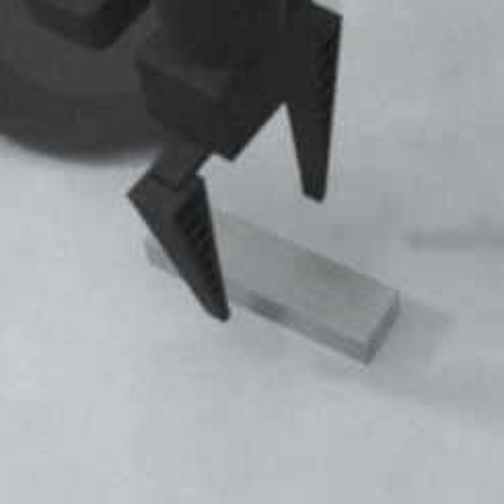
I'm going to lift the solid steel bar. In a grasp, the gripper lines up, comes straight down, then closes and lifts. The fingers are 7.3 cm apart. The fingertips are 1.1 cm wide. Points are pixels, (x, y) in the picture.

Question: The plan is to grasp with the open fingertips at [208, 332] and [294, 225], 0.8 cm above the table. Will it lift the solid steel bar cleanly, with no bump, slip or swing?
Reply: Yes
